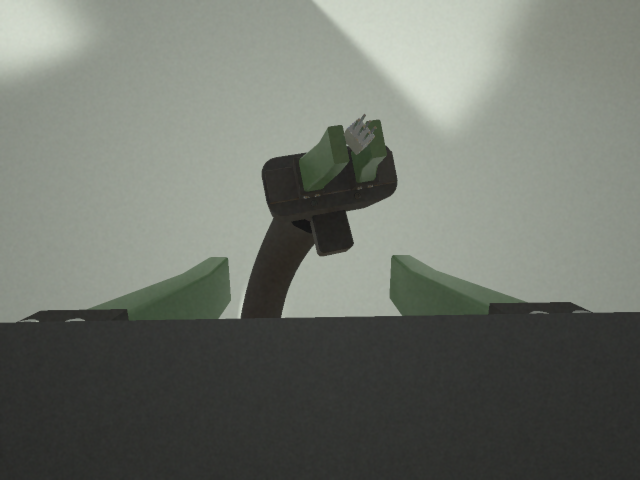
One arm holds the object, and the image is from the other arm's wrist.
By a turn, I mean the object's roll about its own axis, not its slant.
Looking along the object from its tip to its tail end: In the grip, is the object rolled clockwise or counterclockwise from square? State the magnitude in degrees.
Counterclockwise, 31°
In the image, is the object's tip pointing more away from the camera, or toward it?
Toward
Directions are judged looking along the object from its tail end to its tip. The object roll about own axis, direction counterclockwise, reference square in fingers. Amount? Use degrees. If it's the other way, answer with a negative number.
-31
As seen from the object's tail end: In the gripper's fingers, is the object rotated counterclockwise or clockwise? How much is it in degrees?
Clockwise, 31°
